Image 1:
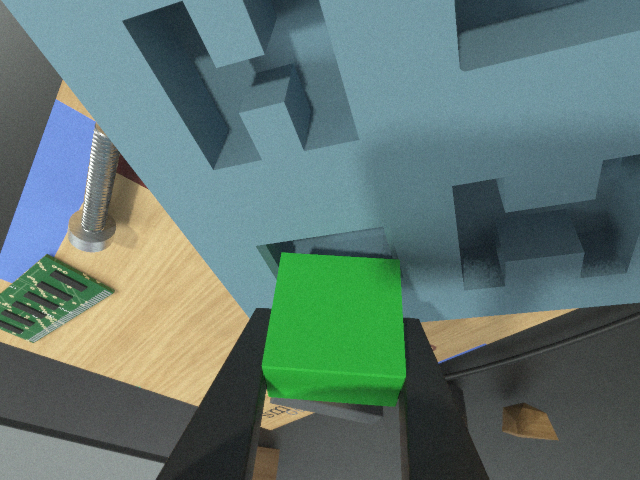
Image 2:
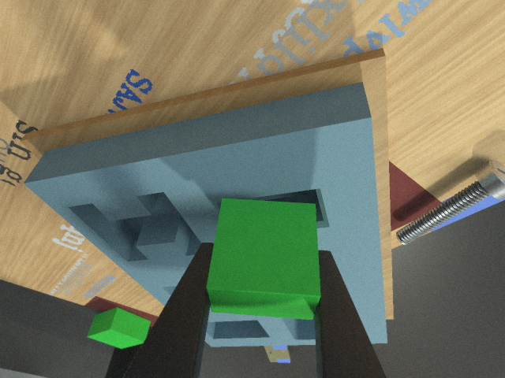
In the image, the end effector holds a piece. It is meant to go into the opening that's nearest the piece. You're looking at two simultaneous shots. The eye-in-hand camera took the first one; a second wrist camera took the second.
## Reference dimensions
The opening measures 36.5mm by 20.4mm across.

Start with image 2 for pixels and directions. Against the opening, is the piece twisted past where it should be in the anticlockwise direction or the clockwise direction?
clockwise
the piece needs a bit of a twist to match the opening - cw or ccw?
ccw
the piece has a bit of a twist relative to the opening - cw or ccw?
cw
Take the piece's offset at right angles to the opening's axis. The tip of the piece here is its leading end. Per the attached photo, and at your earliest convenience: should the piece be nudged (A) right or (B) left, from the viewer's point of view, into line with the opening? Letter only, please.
A
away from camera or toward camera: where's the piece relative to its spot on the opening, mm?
toward camera, 2.8 mm
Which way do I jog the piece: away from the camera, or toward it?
away
